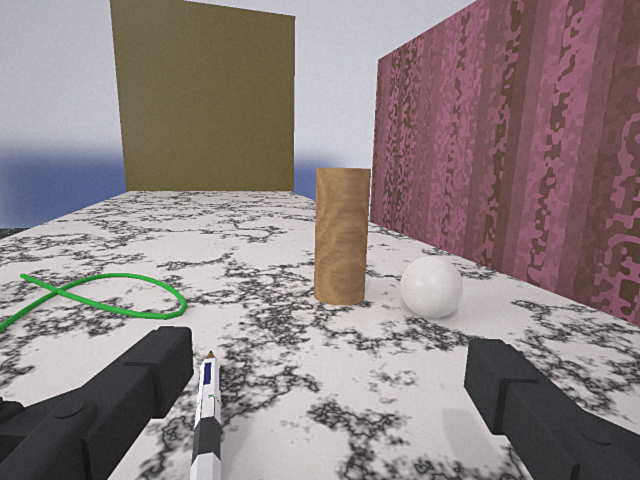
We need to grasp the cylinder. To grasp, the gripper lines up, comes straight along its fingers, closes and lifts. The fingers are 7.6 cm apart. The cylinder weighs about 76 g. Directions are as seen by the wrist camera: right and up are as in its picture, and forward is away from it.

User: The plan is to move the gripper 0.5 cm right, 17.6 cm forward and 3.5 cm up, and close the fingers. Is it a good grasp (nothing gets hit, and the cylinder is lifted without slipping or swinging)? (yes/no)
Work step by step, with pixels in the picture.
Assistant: Open fingertips: (279, 235) and (378, 238)
Their height above the table: 4.8 cm
Way in: clear.
The fingers overlap it by 1.9 cm from their tips.
Width at the pads: 3.9 cm
Once gripped, the pads press on it about 5° from head-on.
Weight: about 76 g
Center of mass: (341, 234)
The pads can hold that.
Answer: yes

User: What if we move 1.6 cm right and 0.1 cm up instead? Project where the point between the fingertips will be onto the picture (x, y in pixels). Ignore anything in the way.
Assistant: (384, 352)

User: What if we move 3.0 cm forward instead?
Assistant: (326, 330)

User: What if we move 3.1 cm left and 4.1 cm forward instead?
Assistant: (245, 323)

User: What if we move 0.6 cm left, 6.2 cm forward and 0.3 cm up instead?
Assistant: (311, 305)

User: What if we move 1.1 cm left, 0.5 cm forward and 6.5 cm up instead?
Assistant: (289, 129)

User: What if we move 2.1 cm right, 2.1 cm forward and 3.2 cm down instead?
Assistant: (390, 432)

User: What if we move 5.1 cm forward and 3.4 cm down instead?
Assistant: (325, 397)
